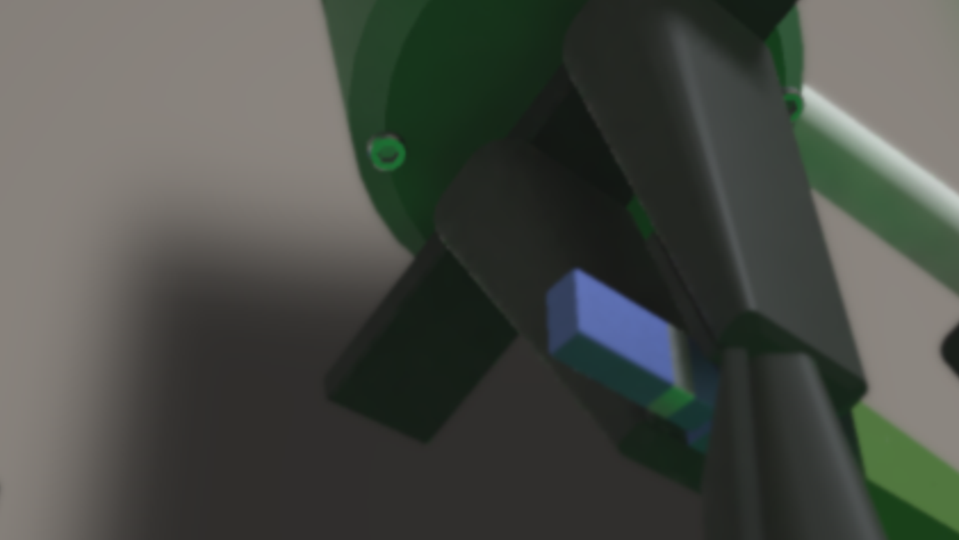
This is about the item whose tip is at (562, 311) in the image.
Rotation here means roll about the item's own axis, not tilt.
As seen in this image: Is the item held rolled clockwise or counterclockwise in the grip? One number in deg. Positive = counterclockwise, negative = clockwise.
-16
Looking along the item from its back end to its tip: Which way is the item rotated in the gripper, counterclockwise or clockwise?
counterclockwise
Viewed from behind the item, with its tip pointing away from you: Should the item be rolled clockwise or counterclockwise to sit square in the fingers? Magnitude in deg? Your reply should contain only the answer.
clockwise, 16°
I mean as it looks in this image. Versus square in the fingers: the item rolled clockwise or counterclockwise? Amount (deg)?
clockwise, 16°
